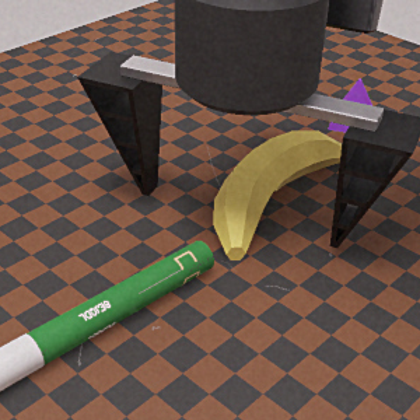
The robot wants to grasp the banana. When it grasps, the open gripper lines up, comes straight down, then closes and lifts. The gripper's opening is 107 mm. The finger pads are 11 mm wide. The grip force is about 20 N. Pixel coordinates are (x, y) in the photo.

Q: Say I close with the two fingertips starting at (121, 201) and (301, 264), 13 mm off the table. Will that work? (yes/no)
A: no
